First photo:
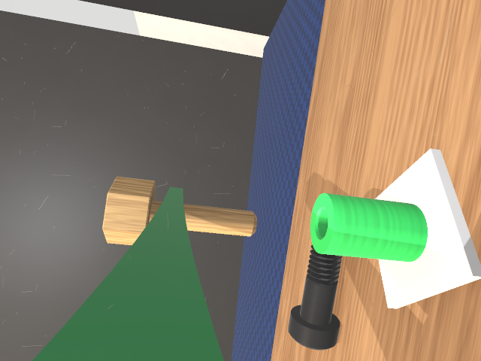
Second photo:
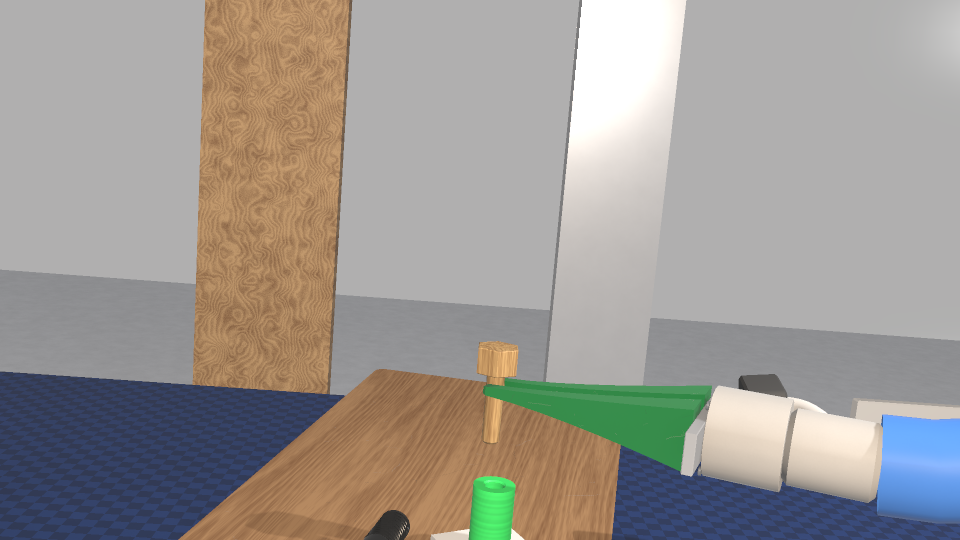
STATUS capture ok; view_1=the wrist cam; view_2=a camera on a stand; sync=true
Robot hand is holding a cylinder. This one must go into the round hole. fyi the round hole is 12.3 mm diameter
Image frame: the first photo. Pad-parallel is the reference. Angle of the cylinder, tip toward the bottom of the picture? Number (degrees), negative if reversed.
0

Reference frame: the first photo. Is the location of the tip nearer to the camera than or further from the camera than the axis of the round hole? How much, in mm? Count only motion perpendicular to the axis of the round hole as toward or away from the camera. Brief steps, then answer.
The first photo: tip at [255, 224], round hole at [321, 222]
The second photo: tip at [490, 442], round hole at [494, 484]
Let g be the gap along the axis, d the offset away from the first photo's camera, and s the offset downward in the first photo
s ≈ 3.5 mm
In the first photo it looks 27.8 mm out along the axis: 0.93 g + 0.38 d = 27.8
In the second photo it looks -4.8 mm across the axis (right is positive): -1.0 d + 0.08 s = -4.8
Solving: g = 27.8 mm, d = 5.1 mm
Answer: Further, 5.1 mm
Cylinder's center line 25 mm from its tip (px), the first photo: [197, 218]
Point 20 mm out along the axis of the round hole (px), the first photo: [276, 218]
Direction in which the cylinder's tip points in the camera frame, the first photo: [0.98, 0.12, 0.16]
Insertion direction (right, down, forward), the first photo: [0.98, 0.12, 0.16]
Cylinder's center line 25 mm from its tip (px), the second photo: [493, 402]
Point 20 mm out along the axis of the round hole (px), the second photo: [497, 453]
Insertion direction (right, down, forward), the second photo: [-0.08, 0.98, 0.16]
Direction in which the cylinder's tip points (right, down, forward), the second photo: [-0.08, 0.98, 0.16]
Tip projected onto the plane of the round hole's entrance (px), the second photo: [486, 486]
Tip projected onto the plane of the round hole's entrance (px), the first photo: [316, 230]
